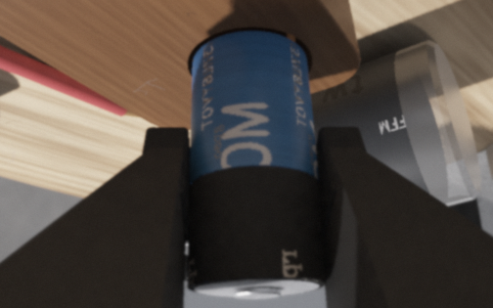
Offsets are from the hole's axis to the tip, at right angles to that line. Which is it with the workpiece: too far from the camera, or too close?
Too close to the camera, 1 mm.

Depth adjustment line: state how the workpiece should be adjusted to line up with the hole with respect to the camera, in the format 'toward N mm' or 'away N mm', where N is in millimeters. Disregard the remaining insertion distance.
away 1 mm

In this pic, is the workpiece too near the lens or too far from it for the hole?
Too near
